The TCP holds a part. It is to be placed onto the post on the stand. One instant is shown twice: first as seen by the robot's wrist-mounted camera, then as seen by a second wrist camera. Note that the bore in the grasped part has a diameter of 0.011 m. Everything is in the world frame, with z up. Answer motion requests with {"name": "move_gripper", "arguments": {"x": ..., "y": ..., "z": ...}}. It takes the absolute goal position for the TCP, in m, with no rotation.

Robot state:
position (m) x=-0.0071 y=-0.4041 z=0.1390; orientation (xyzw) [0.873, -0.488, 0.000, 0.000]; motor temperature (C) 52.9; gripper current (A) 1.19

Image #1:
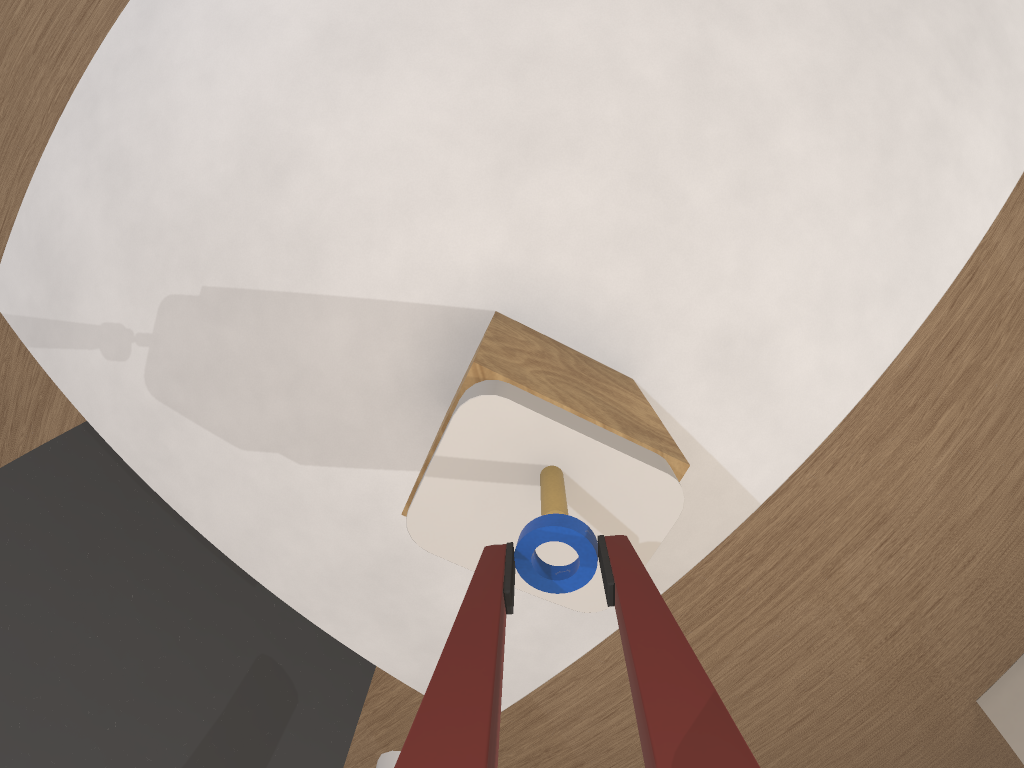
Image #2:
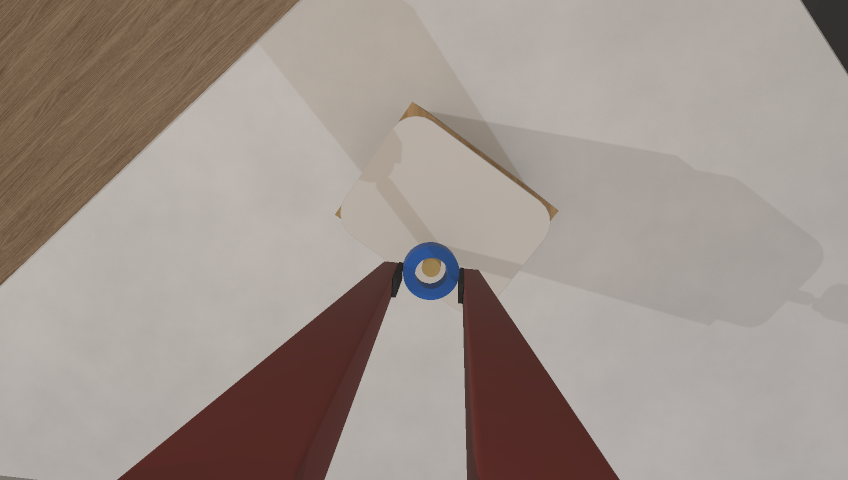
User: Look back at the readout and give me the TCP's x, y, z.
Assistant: x=-0.0071 y=-0.4041 z=0.1390
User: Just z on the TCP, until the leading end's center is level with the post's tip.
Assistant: {"name": "move_gripper", "arguments": {"x": -0.0071, "y": -0.4041, "z": 0.1310}}
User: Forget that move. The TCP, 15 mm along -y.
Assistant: {"name": "move_gripper", "arguments": {"x": -0.0071, "y": -0.4191, "z": 0.1390}}
